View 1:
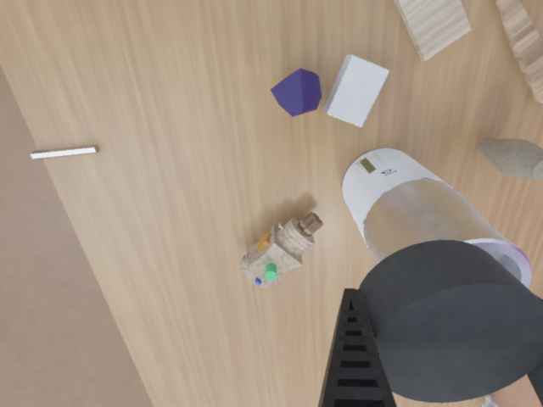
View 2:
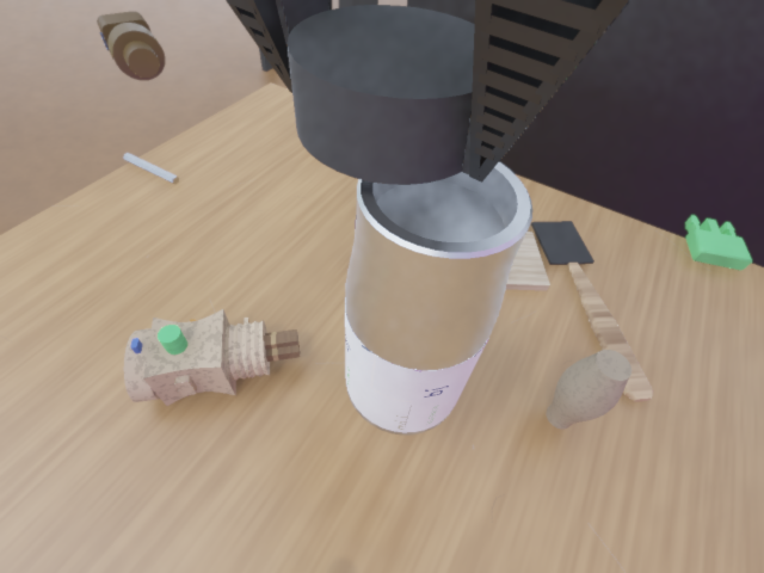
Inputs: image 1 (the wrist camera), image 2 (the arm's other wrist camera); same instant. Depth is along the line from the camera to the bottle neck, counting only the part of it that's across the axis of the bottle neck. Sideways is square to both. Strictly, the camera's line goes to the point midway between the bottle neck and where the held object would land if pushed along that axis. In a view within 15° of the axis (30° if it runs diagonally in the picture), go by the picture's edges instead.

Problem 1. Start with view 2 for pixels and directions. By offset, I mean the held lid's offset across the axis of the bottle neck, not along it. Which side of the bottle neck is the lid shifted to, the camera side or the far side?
The far side, 14.2 mm.

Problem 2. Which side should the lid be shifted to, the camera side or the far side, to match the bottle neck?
The camera side, 14.2 mm.

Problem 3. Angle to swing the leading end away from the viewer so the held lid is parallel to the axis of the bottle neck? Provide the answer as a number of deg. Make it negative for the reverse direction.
0

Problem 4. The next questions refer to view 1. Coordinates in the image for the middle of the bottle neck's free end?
(468,291)

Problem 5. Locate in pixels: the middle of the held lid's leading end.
(426,299)

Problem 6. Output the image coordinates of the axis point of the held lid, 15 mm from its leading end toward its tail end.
(446,331)

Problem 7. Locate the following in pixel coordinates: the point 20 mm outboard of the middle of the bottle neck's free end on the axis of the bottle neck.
(500,330)

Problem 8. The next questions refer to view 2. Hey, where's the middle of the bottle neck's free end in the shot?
(445,190)

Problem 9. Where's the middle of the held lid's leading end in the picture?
(391,126)

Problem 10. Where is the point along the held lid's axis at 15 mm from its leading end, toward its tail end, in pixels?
(396,74)

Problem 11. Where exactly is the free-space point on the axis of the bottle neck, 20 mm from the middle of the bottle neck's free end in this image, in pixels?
(459,126)

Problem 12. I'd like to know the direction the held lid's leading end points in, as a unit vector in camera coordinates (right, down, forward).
[-0.06, 0.62, 0.78]

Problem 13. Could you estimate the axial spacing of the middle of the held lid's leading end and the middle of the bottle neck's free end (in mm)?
9.5

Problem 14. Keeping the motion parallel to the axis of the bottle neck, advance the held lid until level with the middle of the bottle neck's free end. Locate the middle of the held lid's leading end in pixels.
(389,154)

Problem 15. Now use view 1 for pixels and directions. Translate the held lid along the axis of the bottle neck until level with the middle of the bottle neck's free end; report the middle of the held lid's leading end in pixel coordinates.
(416,282)
